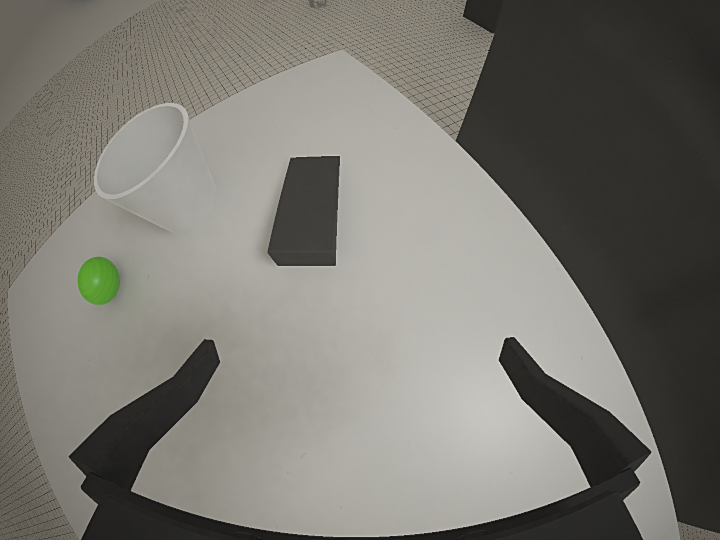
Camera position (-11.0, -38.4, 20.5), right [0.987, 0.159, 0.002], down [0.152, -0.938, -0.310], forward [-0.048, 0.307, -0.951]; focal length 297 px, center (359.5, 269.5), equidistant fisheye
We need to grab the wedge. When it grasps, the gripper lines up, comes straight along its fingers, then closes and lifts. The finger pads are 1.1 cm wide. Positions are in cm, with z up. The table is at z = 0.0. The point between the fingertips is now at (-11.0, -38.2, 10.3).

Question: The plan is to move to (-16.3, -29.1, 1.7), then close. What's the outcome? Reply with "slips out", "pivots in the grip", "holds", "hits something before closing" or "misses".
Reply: holds
